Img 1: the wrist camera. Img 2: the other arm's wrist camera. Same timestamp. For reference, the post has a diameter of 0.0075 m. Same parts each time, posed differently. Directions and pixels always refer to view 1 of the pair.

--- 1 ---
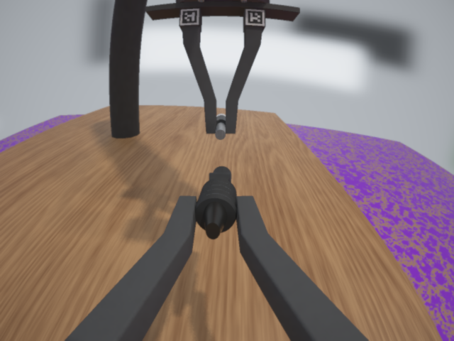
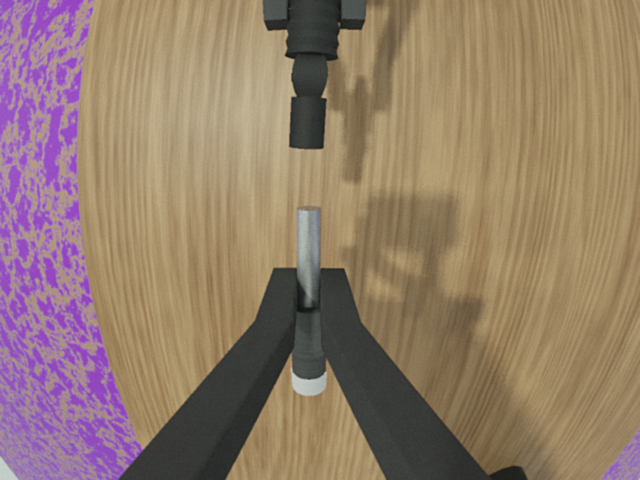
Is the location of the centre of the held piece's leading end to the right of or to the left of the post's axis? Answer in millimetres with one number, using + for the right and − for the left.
2.4
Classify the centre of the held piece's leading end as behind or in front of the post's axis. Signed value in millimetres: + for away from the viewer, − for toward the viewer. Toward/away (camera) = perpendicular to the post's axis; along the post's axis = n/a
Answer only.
23.4
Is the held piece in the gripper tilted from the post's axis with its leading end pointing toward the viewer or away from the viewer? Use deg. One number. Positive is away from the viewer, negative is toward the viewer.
4
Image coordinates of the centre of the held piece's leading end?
[222, 175]
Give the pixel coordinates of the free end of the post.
[220, 134]
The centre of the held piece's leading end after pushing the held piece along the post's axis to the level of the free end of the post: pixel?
[222, 165]

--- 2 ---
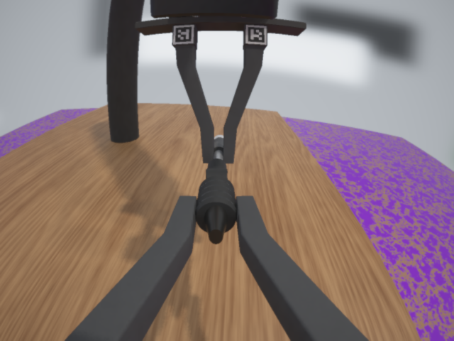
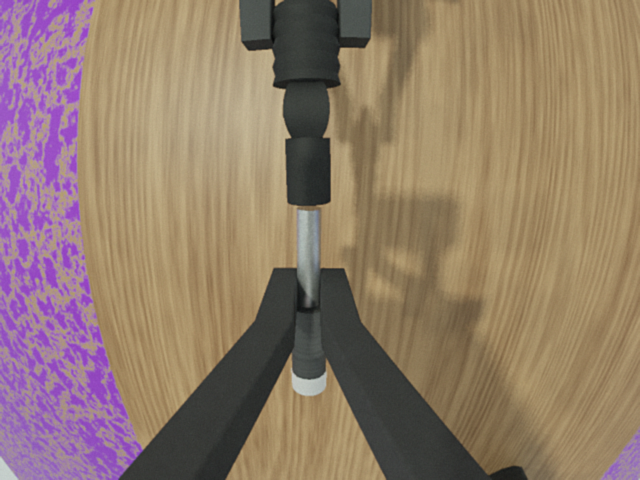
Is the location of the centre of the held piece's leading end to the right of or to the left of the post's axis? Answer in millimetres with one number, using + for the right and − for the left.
-0.3
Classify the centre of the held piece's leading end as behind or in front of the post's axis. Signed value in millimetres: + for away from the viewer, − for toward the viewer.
-2.9
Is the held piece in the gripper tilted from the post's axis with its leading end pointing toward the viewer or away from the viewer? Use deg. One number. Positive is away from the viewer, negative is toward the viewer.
0
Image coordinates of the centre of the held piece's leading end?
[217, 167]
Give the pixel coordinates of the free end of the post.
[217, 169]
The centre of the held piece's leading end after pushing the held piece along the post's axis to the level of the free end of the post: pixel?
[217, 165]

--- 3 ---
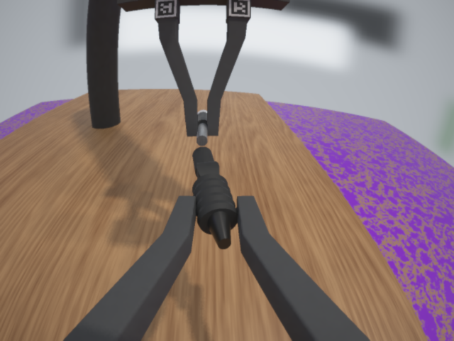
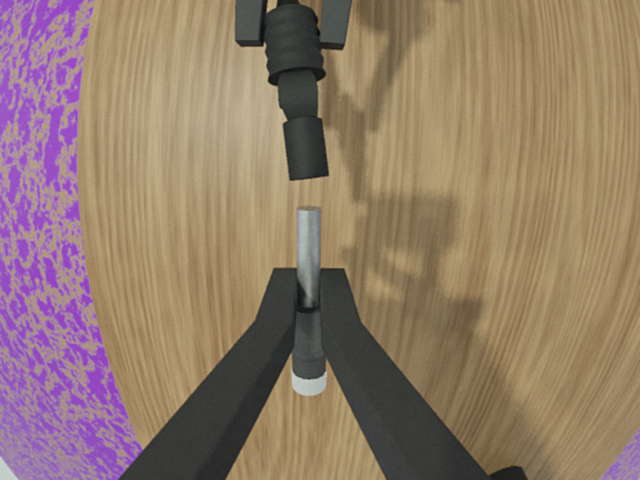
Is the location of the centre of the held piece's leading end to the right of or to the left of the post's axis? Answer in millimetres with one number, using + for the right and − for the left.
0.5
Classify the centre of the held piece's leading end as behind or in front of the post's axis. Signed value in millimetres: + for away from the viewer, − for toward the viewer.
6.7
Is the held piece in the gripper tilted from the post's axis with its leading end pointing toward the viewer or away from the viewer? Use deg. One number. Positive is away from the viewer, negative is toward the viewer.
-8
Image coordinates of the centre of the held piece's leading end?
[202, 155]
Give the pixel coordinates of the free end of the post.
[201, 140]
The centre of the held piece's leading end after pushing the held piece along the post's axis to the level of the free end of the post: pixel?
[202, 150]

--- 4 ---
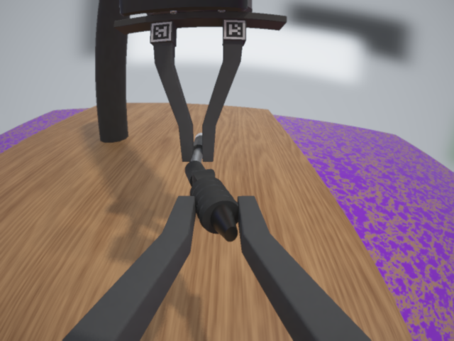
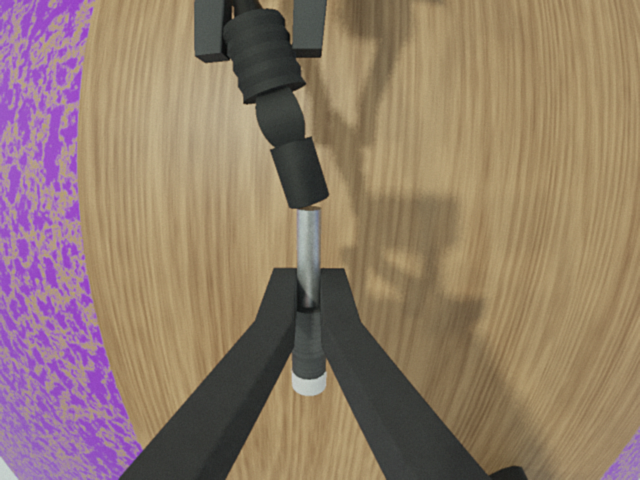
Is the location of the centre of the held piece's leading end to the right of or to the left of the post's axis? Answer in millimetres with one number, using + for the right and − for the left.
-0.1
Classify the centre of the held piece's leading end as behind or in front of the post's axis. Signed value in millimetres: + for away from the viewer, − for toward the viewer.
0.1
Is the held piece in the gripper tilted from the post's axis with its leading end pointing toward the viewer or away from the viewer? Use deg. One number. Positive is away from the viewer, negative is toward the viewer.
6
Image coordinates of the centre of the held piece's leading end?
[194, 169]
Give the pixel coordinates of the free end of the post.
[194, 168]
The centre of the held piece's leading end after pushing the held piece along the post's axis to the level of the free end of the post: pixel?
[194, 168]

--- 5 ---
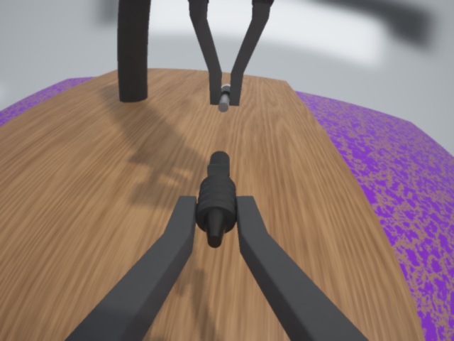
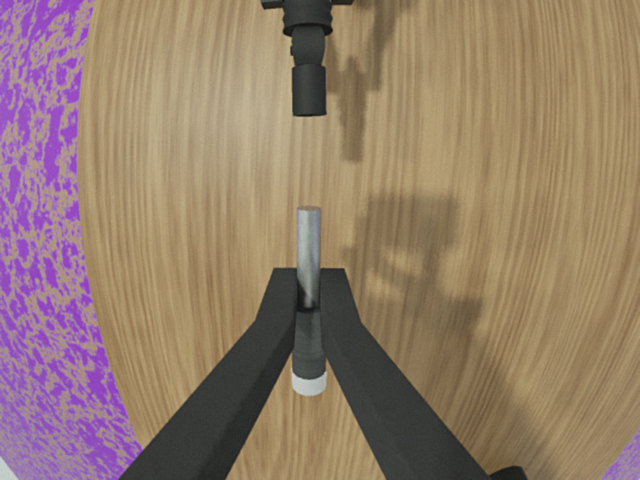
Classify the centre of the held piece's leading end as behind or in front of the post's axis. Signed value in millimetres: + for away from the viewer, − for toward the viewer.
26.4
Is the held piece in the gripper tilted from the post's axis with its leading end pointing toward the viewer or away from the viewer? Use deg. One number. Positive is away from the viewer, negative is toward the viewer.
0
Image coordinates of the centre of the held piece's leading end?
[219, 159]
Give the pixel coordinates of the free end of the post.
[223, 107]
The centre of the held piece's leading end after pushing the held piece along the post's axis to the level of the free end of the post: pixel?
[222, 141]
